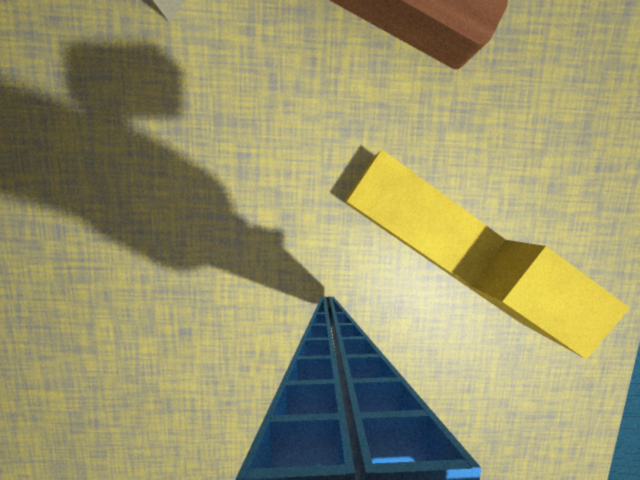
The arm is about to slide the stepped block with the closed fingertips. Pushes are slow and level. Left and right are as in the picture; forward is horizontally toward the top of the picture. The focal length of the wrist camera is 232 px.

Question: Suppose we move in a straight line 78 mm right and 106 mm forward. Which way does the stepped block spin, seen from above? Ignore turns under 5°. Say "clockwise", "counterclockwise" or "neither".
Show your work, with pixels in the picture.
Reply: The push goes from [327, 305] to [447, 149].
In the picture, it goes mostly up.
The center of mass is at [488, 263]. Projected to the push's height, it's at [481, 261].
The push's line passes left of the center of mass.
Pushing up, left of the center of mass, turns it clockwise.
Answer: clockwise
